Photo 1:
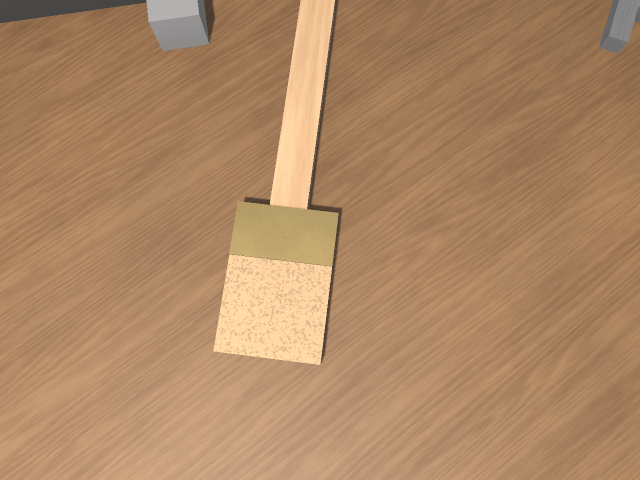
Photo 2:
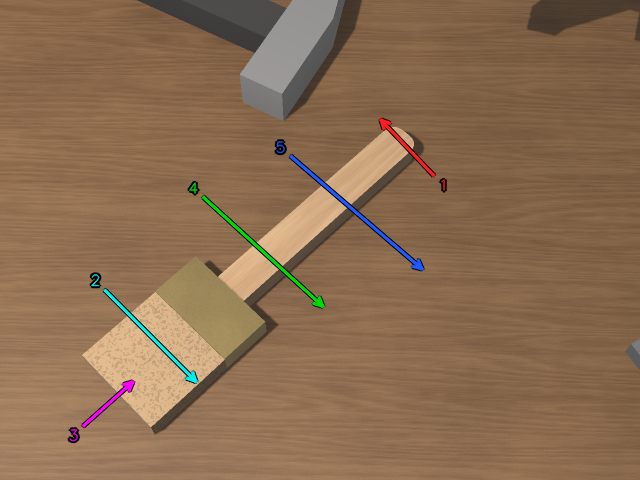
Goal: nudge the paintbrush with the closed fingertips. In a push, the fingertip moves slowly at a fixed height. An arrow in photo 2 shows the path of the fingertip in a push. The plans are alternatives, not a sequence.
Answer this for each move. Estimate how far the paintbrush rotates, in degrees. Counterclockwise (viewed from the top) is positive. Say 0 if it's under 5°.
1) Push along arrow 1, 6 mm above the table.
12
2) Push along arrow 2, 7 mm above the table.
25
